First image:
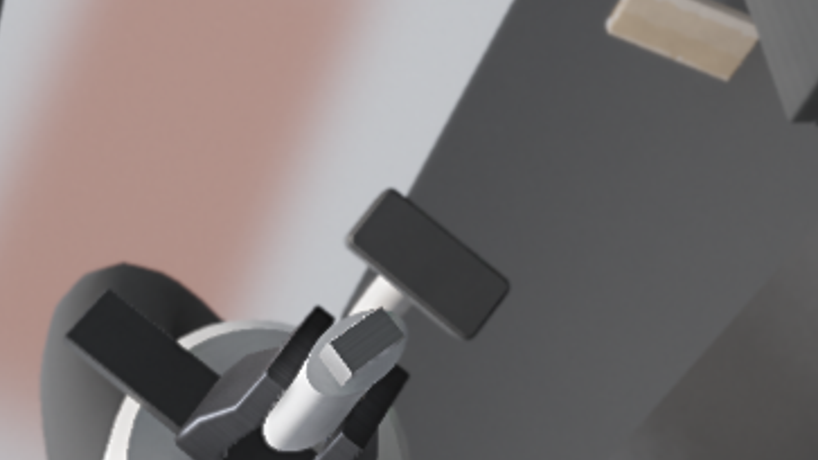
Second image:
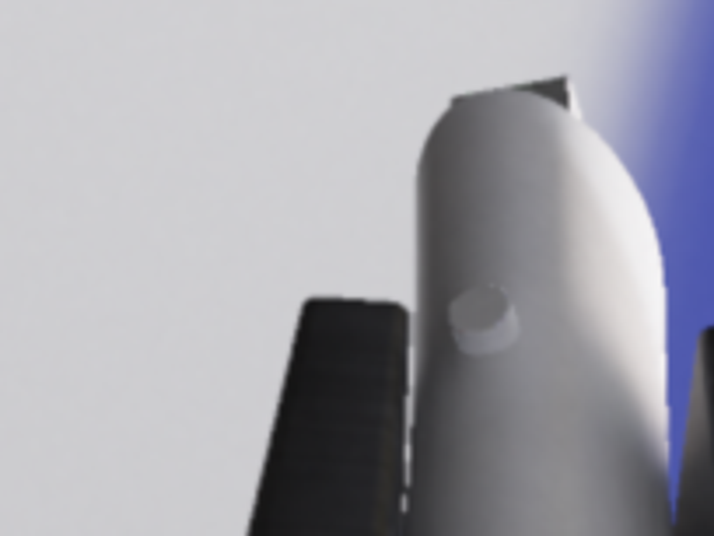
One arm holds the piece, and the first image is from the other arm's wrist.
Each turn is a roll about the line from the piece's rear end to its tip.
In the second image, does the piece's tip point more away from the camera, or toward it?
away
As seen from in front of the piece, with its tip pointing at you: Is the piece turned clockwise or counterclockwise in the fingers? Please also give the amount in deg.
clockwise, 17 degrees
